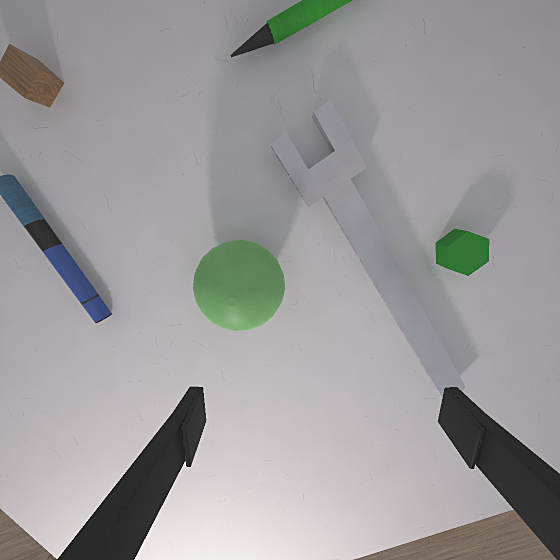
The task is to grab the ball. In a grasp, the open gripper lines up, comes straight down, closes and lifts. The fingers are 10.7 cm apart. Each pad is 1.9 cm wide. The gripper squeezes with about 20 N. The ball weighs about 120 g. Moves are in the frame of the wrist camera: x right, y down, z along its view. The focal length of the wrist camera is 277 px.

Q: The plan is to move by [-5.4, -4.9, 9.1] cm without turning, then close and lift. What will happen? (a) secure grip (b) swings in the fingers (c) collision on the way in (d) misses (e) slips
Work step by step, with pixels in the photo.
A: Open fingertips: [168, 289] and [304, 289]
Their height above the table: 4.5 cm
Way in: clear.
The fingers overlap it by 2.8 cm from their tips.
Width at the pads: 6.9 cm
Once gripped, the pads press on it about 10° from head-on.
Weight: about 120 g
Center of mass: [240, 285], 0.0 cm horizontally from the middle of where it's gripped
The pads can hold that.
Answer: a
